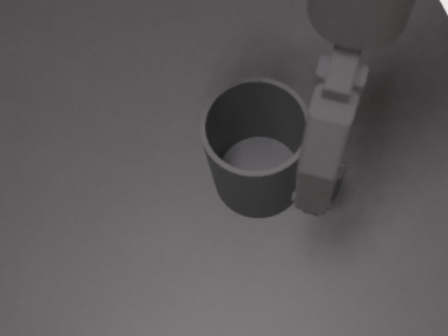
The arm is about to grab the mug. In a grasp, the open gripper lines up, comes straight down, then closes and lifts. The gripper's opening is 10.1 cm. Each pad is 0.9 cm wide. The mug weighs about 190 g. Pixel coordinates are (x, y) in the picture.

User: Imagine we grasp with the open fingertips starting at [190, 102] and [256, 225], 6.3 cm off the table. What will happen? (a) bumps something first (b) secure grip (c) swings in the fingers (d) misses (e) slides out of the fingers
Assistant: e
